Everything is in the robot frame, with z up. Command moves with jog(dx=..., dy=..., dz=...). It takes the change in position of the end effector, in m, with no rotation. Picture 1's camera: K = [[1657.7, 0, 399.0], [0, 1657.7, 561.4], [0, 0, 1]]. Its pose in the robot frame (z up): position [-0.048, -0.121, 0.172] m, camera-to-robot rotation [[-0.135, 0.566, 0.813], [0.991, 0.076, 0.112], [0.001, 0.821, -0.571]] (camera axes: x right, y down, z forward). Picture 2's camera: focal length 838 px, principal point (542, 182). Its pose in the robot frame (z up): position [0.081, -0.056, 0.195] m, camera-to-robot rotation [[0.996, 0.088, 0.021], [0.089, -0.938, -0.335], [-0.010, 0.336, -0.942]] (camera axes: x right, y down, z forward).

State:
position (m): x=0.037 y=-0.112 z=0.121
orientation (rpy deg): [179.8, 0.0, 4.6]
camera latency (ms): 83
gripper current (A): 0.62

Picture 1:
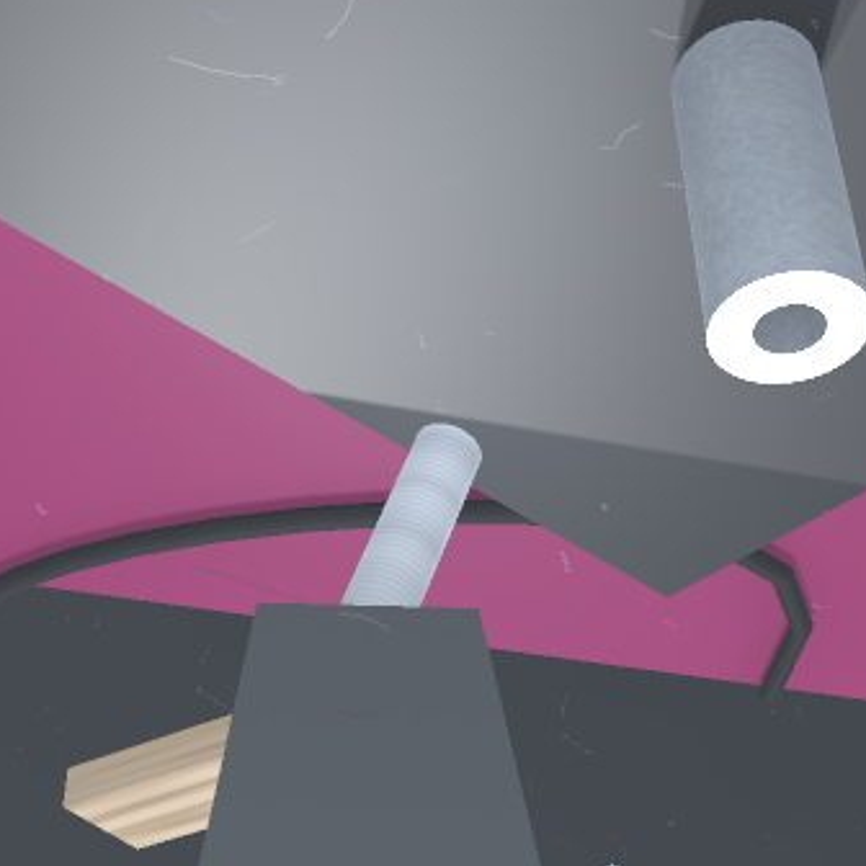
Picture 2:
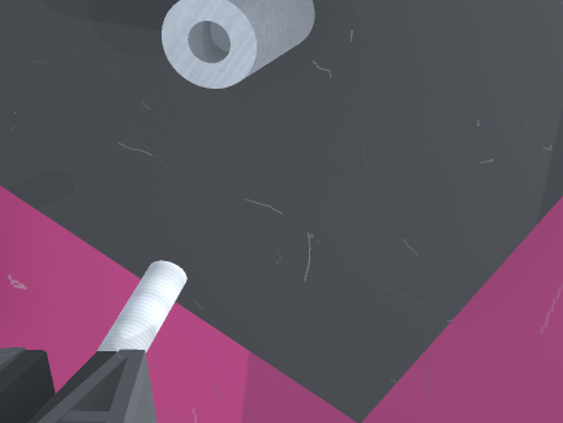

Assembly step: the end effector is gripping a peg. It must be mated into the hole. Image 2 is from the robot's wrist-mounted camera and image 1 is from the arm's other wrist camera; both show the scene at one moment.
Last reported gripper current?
0.62 A
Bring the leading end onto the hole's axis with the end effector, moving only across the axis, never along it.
jog(dx=0.001, dy=0.026, dz=0.000)
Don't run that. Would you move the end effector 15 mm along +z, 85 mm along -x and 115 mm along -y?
jog(dx=-0.085, dy=-0.115, dz=0.015)
